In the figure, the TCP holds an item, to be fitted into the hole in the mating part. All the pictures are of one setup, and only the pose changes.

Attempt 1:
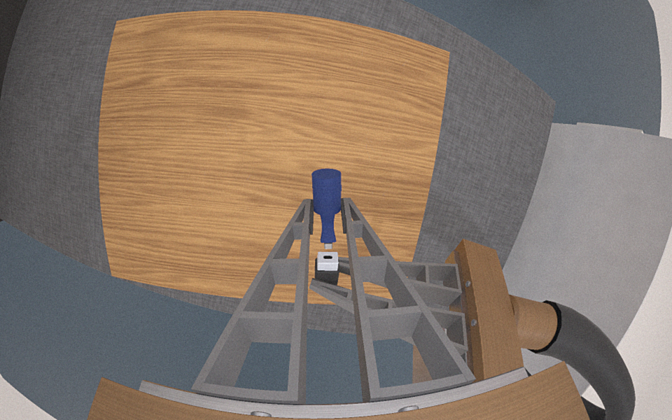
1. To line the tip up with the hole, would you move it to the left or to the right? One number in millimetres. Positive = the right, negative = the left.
0.2
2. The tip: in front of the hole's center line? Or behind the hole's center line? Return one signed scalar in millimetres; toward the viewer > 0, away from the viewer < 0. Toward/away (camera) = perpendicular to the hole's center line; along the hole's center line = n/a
-1.8
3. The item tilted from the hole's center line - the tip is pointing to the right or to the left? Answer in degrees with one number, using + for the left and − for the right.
-5.3
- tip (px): [328, 247]

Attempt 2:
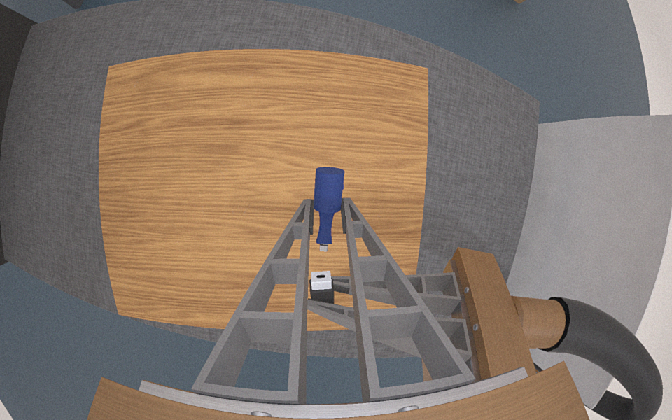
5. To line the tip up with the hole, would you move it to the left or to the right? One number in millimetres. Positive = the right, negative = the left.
-2.4
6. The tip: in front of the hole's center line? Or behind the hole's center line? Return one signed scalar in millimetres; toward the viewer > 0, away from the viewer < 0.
-2.8
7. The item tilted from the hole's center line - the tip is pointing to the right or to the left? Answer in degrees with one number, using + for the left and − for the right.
6.1
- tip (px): [323, 250]

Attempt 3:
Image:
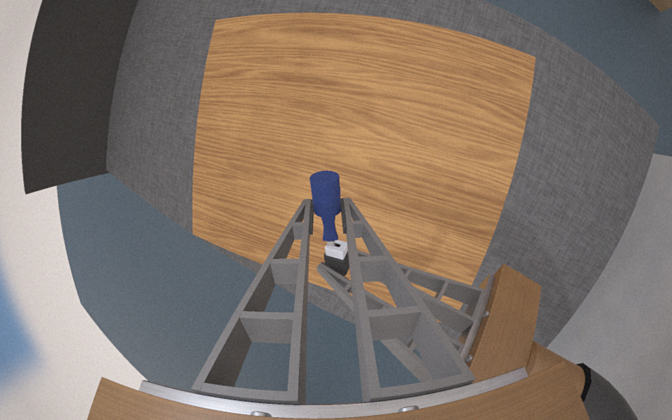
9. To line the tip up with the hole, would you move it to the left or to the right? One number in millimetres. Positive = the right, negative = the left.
3.2
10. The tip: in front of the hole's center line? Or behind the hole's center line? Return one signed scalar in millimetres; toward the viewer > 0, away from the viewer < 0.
5.0
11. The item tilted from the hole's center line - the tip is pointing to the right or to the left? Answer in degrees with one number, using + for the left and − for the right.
0.0
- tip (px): [331, 244]

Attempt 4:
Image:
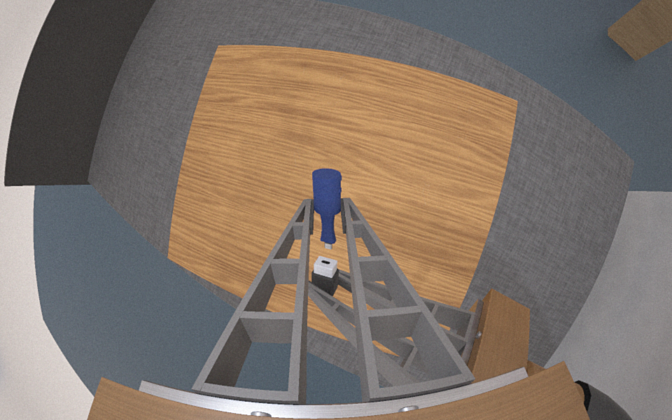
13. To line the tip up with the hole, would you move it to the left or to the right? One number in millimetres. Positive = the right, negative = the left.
-1.4
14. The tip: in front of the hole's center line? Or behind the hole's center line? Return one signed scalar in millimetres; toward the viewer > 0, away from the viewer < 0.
-0.9
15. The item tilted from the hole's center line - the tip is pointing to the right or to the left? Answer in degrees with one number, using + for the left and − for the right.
-3.2
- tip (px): [328, 247]

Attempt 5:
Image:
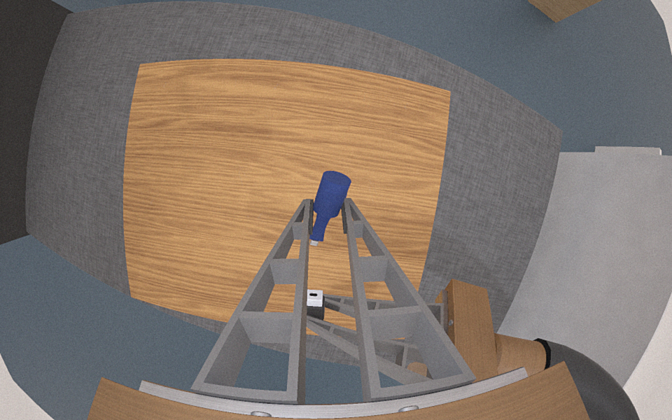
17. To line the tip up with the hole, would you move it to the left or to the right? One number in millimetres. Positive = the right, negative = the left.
-1.2
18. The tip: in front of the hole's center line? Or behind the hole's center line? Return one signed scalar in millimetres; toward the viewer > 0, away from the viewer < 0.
-6.2
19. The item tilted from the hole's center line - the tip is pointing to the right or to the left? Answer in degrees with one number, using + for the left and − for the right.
14.4
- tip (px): [313, 244]

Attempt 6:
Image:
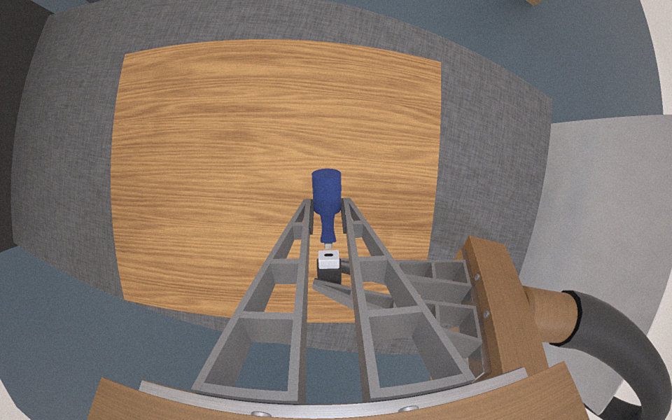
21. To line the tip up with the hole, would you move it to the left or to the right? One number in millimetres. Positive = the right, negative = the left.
0.0
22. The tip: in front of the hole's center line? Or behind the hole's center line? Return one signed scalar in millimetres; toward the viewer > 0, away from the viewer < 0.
0.0
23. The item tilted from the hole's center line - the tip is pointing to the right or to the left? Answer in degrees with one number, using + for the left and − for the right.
0.0
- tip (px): [328, 247]

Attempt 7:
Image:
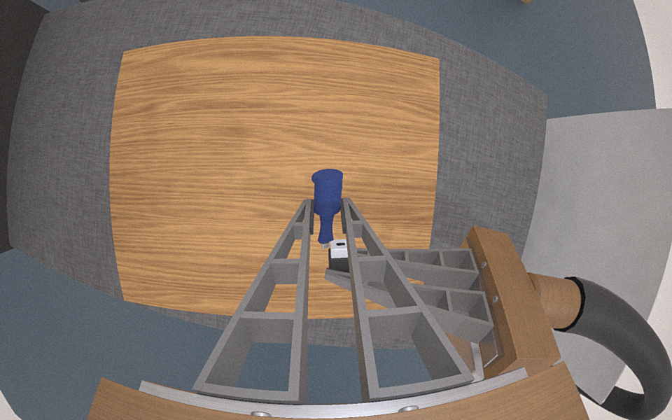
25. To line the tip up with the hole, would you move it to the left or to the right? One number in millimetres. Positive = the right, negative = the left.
9.3
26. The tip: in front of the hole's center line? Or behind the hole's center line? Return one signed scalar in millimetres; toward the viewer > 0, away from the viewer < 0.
4.1
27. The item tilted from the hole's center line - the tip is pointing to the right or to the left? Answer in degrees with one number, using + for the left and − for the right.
3.7
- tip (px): [325, 247]

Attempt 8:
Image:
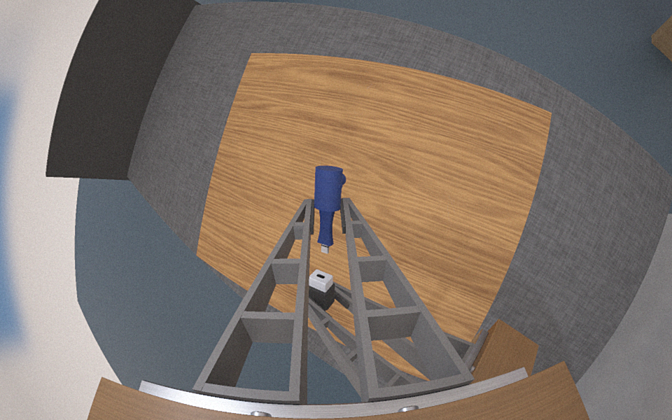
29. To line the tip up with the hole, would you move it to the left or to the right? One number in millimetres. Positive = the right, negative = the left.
-2.7
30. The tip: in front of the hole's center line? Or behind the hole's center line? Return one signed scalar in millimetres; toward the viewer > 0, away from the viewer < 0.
0.2
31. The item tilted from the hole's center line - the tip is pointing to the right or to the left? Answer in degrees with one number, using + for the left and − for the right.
2.5
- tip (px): [325, 252]
